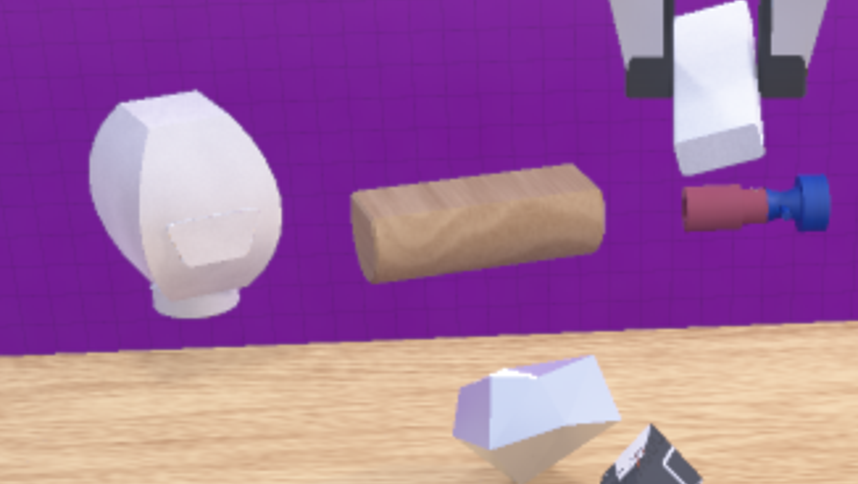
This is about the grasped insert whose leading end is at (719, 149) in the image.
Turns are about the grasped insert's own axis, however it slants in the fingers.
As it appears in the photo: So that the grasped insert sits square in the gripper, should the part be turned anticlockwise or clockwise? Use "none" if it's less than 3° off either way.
Clockwise
